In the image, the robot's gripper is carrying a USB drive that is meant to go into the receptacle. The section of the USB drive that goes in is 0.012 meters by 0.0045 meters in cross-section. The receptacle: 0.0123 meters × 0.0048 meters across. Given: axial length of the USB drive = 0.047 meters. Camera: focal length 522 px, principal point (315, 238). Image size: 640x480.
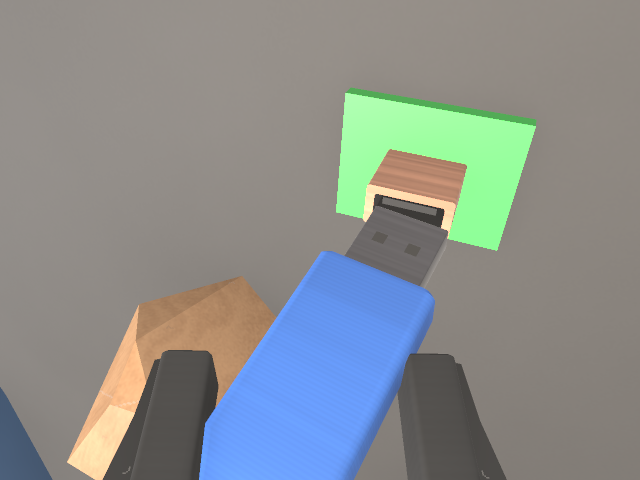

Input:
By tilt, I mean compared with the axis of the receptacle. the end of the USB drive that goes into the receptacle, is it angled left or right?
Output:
right
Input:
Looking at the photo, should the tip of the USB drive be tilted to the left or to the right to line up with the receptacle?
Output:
To the left.
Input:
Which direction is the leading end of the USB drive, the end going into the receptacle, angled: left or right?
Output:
right
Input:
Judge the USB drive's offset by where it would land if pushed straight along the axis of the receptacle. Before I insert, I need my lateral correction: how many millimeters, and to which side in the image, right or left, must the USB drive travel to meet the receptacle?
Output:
1.4 mm, left
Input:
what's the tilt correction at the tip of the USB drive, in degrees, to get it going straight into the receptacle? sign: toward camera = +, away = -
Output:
-20°
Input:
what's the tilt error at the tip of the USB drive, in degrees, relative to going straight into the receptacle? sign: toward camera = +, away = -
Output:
+20°
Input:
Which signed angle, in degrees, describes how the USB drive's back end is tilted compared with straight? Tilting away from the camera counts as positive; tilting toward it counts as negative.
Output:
+20°
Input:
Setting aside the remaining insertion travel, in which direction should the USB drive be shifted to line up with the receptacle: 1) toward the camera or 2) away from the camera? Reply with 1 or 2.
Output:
2
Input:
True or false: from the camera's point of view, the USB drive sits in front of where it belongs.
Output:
True
